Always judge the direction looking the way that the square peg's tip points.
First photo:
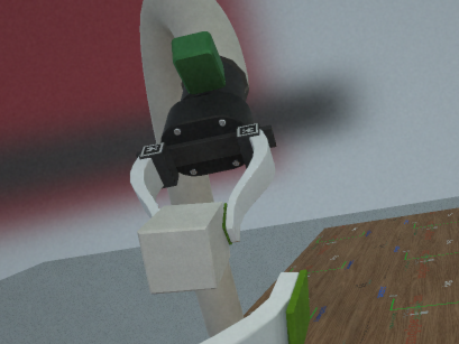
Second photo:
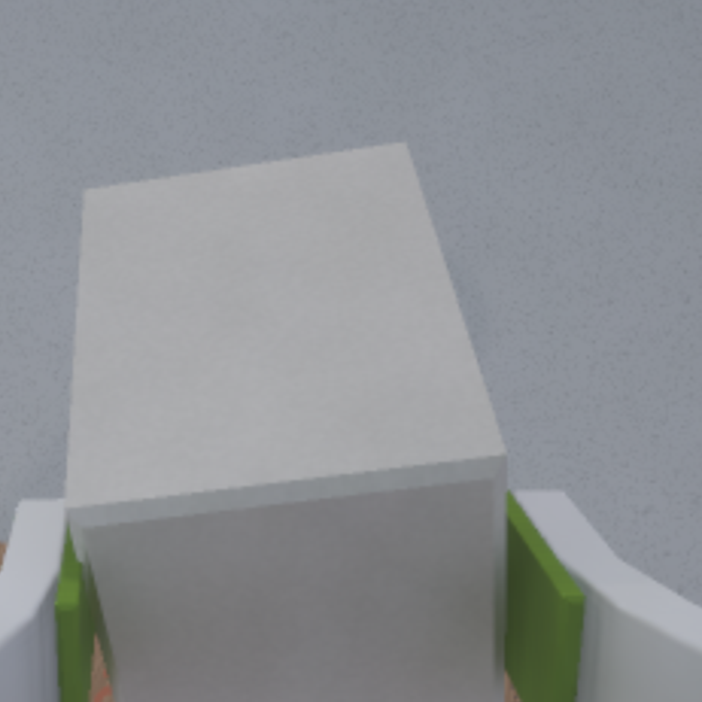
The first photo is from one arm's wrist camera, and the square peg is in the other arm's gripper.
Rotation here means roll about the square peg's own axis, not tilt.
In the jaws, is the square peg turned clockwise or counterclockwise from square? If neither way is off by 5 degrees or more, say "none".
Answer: counterclockwise
